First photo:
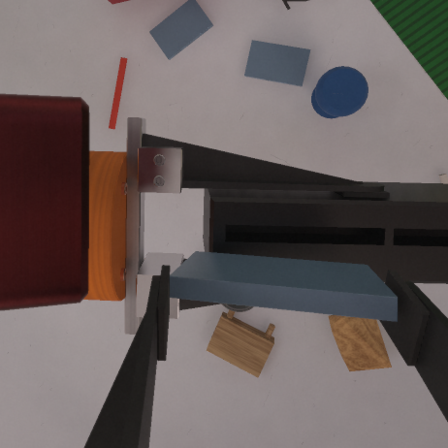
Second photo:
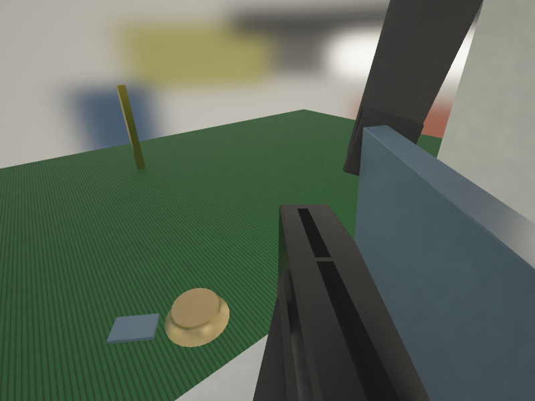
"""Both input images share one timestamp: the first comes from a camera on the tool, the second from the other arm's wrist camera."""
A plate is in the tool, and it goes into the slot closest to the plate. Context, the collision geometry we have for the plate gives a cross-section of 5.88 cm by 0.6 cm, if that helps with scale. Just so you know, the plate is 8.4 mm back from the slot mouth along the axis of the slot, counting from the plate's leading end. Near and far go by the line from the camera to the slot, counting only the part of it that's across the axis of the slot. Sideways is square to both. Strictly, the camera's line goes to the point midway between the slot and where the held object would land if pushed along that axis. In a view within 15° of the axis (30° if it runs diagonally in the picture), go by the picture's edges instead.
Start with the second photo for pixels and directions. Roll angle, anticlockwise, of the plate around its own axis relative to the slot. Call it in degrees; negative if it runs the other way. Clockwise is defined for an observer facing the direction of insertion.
0.0
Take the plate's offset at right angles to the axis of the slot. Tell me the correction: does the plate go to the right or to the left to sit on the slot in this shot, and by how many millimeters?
To the left, 13 millimeters
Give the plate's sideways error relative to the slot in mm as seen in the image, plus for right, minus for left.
+13 mm
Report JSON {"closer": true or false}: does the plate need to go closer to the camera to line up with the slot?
{"closer": false}
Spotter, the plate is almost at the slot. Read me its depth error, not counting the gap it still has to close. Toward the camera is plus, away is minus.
+7 mm
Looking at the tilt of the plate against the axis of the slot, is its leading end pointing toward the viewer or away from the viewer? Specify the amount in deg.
Away, 14.1 degrees
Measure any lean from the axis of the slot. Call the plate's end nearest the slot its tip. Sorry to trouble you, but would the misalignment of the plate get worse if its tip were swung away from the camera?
Yes
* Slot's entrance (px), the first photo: [305, 235]
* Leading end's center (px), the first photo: [277, 266]
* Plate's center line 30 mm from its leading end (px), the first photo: [276, 290]
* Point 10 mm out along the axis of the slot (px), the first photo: [313, 242]
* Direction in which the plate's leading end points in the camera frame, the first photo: [0.22, 0.04, 0.98]
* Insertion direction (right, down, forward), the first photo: [0.00, -0.07, 1.00]
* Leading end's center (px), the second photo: [405, 319]
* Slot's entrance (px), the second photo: [347, 314]
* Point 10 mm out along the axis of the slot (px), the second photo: [350, 283]
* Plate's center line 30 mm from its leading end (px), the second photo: [431, 207]
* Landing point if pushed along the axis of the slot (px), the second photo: [399, 348]
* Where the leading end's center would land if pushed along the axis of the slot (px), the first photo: [272, 258]
